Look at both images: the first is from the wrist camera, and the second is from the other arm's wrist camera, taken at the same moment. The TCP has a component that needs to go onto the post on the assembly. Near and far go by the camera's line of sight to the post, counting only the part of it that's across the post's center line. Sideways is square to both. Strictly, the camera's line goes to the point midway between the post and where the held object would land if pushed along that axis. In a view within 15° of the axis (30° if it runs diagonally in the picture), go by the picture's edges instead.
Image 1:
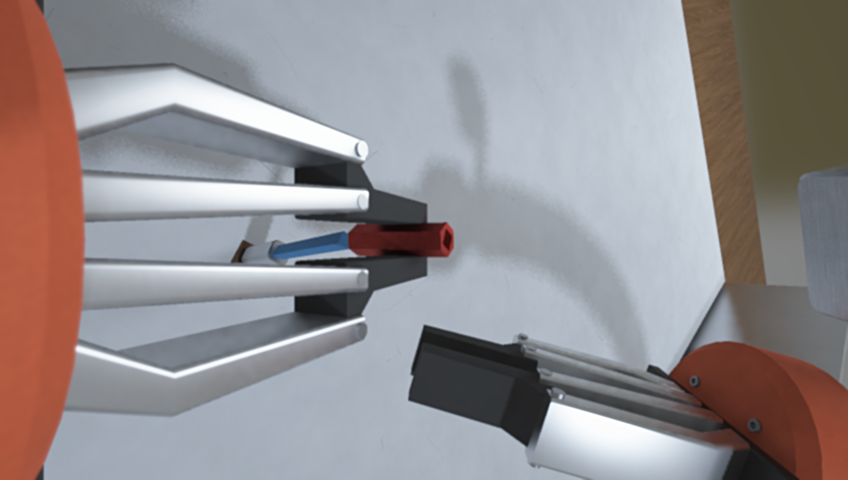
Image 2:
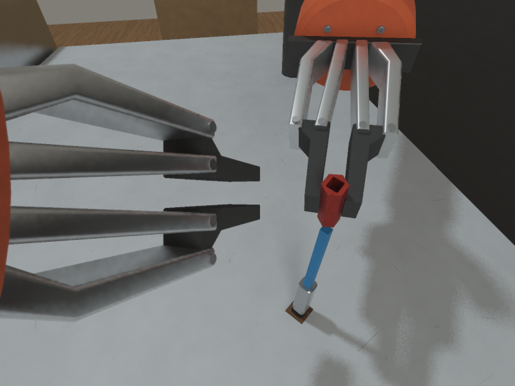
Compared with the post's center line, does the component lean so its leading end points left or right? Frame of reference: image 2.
Right

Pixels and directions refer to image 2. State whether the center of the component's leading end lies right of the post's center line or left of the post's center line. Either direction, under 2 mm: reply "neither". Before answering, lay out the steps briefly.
Leading end at (328, 218), post at (326, 229)
Gap along the axis ≈ 9.3 mm
Pushed straight on, it lands at (325, 227)
Its miss has a component of 1.6 px left
Scale that way ≈ 1.64 px/mm
Offset = 1.6 / 1.64 = 1.0 mm
Final answer: neither

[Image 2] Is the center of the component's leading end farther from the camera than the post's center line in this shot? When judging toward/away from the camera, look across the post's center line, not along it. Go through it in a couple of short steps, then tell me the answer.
Image 2: leading end at (328, 218), post at (326, 229)
Image 1: leading end at (356, 239), post at (346, 240)
Let g be the gap along the axis, d the offset away from image 2's camera, and s the offset to the right in image 2
s ≈ -1.0 mm
In image 2 it looks 6.7 mm out along the axis: 0.65 g + 0.76 d = 6.7
In image 1 it looks 4.0 mm out along the axis: 0.54 g - 0.8 d + 0.26 s = 4.0
Solving: g = 9.2 mm, d = 0.9 mm
Final answer: Yes

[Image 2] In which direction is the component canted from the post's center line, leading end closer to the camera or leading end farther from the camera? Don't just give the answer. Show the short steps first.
If it were straight, the component would be seen about 43° from end-on
It's seen about 23° from end-on
Its back end leans 43 - 23 = 20° closer to the camera, so its leading end points farther from the camera
Final answer: Farther
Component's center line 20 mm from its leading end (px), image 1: (396, 239)
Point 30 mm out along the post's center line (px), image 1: (387, 232)
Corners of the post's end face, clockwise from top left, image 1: (343, 230), (354, 237), (349, 249), (338, 243)
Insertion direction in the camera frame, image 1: [-0.67, 0.10, 0.73]
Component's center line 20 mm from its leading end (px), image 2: (331, 204)
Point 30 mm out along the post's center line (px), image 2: (337, 196)
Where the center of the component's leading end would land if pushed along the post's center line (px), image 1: (344, 242)

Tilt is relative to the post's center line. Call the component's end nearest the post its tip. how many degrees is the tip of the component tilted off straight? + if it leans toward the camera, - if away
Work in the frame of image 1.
+18°
